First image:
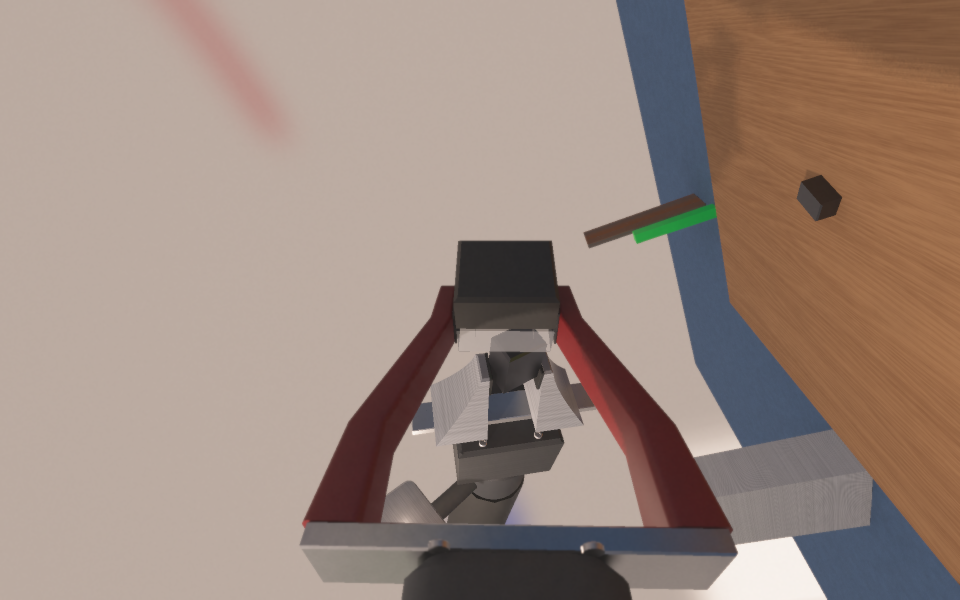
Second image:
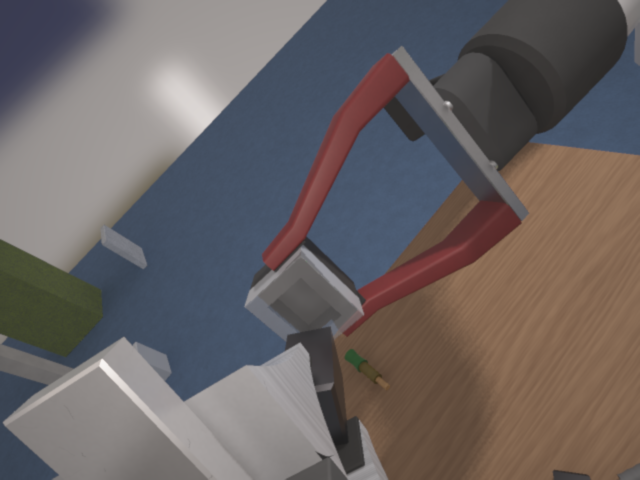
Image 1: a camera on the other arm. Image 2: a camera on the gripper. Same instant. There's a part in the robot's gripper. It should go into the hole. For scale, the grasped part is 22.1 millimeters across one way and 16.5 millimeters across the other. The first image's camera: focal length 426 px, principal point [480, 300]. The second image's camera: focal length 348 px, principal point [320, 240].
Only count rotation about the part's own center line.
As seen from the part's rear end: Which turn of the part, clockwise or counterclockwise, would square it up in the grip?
Counterclockwise
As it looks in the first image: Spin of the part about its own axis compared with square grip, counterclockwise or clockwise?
Counterclockwise
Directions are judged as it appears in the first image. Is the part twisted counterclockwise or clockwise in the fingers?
Counterclockwise
